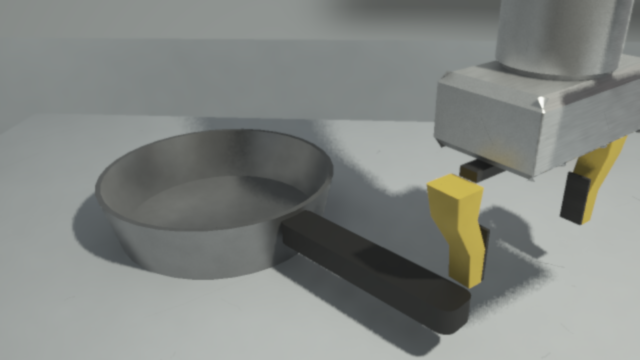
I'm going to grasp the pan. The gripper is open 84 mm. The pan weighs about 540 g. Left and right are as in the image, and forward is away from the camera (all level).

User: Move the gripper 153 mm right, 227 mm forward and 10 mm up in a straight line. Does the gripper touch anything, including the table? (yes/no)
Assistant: no
